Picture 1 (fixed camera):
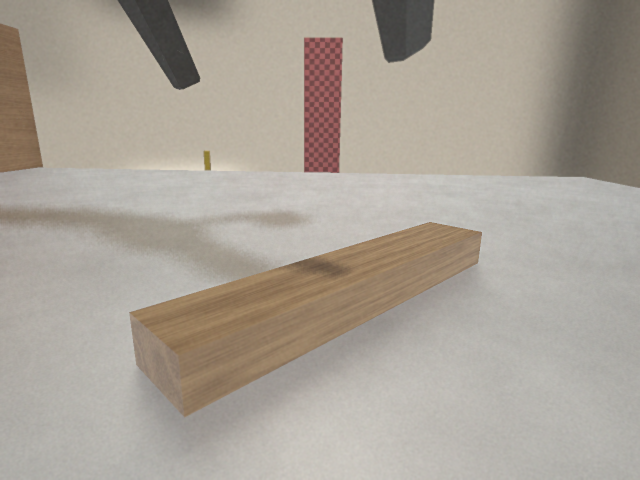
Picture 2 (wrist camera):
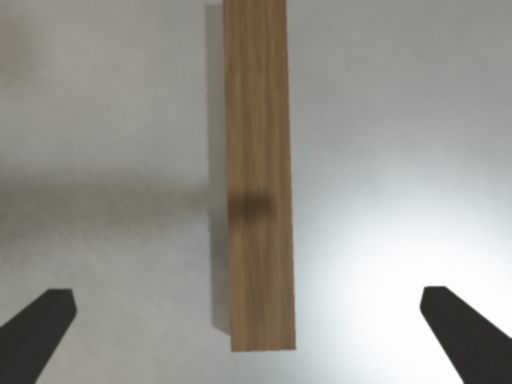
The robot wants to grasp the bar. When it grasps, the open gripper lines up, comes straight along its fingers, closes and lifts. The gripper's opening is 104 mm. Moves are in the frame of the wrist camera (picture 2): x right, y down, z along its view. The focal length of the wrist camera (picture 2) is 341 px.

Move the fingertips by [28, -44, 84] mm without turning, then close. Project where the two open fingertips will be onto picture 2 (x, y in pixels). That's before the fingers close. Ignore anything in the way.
[208, 170] and [397, 169]

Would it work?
Yes.
